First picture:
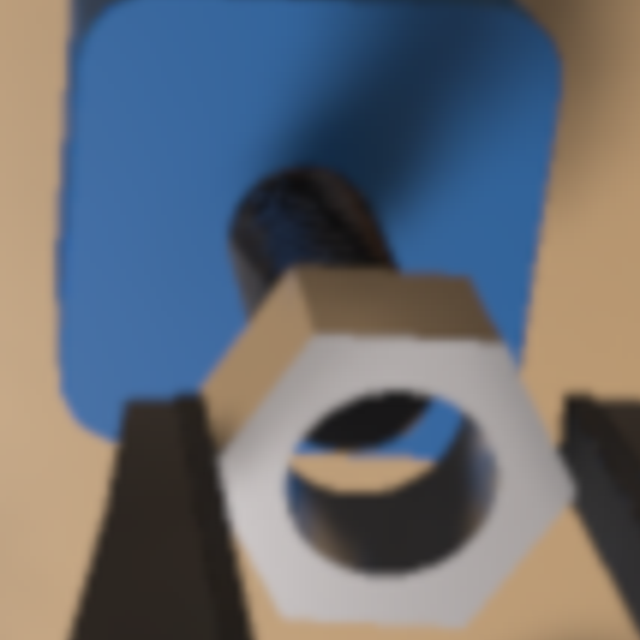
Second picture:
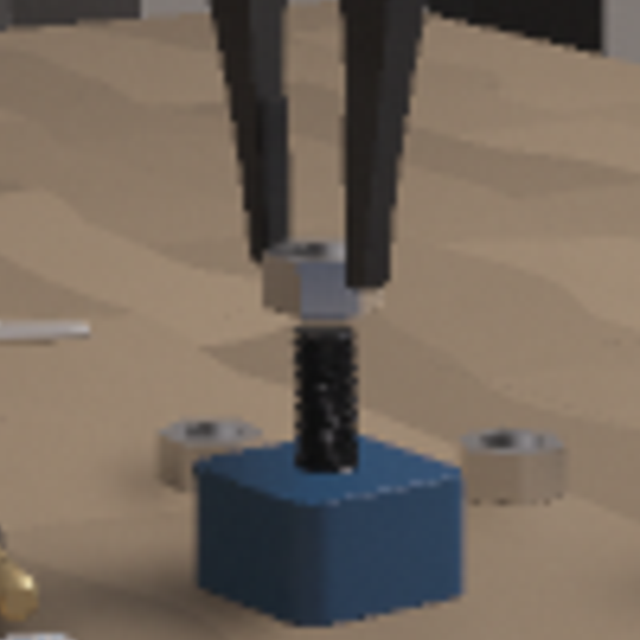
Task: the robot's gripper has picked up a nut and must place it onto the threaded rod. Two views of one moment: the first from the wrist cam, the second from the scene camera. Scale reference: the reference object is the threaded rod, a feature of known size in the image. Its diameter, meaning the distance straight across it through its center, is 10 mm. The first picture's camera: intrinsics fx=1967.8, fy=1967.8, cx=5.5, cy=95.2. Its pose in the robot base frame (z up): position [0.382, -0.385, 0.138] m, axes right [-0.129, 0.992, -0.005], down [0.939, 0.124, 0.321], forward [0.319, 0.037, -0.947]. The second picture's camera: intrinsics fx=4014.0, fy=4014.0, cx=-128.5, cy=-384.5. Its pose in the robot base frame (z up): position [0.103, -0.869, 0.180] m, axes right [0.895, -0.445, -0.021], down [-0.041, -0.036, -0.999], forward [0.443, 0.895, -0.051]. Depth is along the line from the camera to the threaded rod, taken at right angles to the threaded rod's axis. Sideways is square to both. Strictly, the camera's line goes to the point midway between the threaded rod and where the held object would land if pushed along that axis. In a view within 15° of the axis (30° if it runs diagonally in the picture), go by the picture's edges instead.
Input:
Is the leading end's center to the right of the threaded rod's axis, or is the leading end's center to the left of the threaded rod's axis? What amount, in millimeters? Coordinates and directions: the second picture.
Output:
0 mm

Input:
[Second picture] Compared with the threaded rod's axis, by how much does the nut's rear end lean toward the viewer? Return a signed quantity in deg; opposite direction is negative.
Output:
0
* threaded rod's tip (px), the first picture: [353, 379]
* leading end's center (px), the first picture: [363, 404]
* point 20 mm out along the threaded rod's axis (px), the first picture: [424, 579]
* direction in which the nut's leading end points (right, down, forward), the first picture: [0.01, -0.32, 0.95]
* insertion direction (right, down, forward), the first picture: [0.00, -0.32, 0.95]
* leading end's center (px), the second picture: [323, 307]
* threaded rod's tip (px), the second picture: [324, 328]
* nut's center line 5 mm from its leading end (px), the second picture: [323, 274]
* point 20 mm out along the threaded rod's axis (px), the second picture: [322, 197]
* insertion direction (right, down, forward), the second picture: [0.02, 1.00, 0.05]
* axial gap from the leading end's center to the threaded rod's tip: 3 mm
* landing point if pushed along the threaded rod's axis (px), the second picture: [323, 328]
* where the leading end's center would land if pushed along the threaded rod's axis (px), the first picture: [353, 376]
